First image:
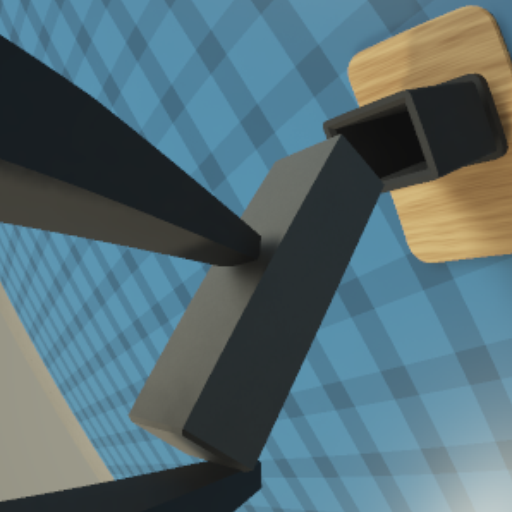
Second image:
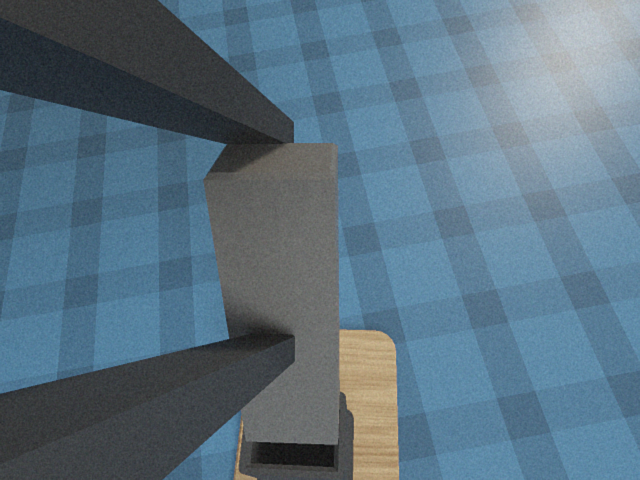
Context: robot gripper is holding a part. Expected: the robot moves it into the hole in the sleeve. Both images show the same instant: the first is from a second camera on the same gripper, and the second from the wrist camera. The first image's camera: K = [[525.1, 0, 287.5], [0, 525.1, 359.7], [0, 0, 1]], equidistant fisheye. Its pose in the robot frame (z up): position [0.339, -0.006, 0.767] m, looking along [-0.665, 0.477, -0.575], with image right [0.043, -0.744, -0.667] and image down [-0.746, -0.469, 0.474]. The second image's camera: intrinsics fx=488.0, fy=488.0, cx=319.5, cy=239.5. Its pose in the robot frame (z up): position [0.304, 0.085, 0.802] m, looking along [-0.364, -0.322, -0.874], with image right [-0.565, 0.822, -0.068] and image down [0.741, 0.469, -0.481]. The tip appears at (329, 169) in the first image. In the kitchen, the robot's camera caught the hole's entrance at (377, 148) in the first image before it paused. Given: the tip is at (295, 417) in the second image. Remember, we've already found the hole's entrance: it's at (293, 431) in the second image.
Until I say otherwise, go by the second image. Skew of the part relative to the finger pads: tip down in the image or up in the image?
down
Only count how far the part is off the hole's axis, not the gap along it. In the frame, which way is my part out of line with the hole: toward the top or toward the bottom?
top
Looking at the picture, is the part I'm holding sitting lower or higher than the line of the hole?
higher
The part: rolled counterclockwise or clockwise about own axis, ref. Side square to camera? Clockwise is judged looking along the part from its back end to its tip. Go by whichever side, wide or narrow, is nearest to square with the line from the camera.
clockwise
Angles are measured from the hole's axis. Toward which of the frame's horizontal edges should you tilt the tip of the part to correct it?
Toward the top edge
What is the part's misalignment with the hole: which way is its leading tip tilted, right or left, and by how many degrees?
Left, 2 degrees
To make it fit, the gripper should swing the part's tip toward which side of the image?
Right
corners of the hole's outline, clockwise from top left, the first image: (332, 130), (402, 103), (426, 170), (354, 189)
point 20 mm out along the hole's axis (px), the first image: (328, 165)
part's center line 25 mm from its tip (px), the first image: (285, 251)
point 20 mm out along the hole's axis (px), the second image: (284, 420)
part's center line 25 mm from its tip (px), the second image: (289, 343)
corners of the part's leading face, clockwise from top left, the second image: (260, 394), (336, 396), (334, 443), (250, 440)
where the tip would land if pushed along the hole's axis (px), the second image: (302, 427)
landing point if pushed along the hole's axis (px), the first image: (371, 154)
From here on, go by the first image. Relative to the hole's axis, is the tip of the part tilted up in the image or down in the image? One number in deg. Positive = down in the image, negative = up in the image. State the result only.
-30
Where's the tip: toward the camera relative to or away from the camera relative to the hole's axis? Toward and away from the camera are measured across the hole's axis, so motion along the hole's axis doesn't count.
away
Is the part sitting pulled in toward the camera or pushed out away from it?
Pushed out away from the camera, 2 mm.
